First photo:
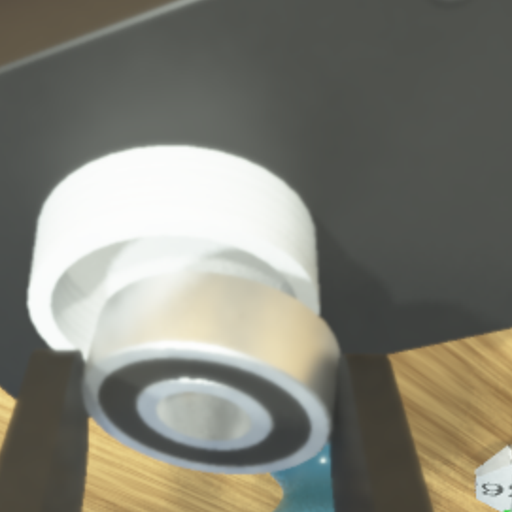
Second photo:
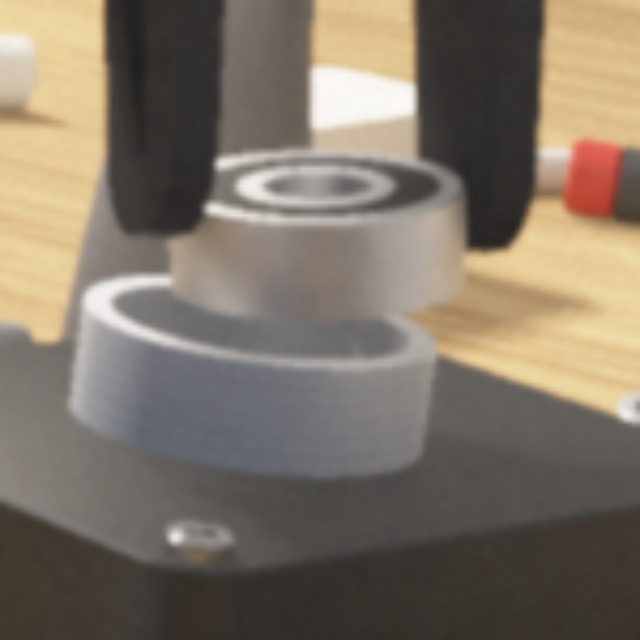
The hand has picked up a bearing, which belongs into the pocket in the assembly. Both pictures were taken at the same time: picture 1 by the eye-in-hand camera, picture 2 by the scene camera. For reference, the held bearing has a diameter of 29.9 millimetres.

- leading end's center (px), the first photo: (217, 348)
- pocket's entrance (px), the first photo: (174, 315)
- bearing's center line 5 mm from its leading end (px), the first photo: (210, 382)
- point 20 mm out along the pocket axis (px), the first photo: (168, 458)
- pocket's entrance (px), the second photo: (260, 320)
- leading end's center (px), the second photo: (317, 280)
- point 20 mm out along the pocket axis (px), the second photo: (287, 127)
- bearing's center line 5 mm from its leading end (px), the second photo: (316, 232)
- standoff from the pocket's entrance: 4.5 mm
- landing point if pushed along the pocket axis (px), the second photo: (311, 323)
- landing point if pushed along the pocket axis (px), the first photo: (217, 317)
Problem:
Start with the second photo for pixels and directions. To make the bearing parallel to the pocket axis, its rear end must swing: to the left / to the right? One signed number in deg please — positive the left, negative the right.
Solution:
-8
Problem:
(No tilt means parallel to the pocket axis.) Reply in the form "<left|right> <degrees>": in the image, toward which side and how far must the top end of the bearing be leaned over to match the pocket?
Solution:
right 8
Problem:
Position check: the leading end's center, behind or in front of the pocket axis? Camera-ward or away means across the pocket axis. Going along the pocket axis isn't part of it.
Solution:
behind
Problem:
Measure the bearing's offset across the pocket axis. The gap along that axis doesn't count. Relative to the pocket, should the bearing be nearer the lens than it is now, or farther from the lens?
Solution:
Nearer
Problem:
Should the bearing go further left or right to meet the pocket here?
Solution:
left
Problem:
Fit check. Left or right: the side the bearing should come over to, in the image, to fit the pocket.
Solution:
Left
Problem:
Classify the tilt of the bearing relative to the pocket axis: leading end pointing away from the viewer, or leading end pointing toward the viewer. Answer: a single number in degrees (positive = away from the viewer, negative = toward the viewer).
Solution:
4
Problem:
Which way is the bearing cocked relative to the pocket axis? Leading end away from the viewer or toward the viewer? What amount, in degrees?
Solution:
4° away
